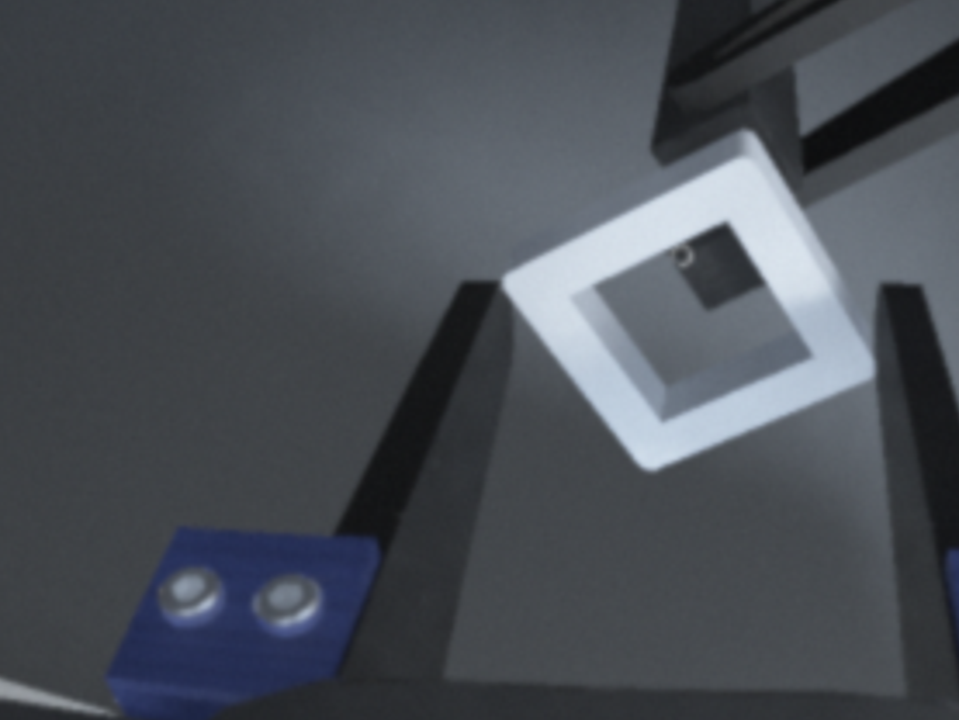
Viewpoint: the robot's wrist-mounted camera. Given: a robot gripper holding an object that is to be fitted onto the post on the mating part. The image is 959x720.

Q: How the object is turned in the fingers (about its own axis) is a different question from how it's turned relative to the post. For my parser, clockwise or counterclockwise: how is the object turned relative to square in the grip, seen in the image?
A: counterclockwise
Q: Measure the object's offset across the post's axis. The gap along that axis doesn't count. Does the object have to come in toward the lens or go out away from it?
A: in
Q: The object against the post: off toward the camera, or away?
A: away
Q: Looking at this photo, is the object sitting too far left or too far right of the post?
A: It's sitting too far left.
